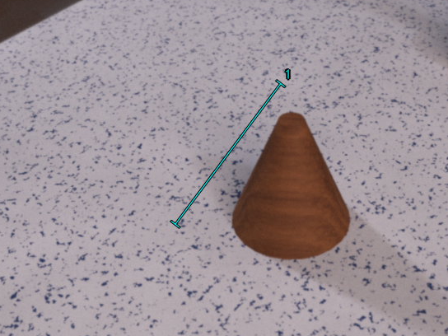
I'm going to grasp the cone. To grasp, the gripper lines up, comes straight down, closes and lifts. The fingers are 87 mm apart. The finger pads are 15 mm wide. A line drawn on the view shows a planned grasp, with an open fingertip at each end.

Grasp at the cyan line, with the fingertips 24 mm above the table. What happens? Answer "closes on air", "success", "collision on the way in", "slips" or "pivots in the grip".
closes on air
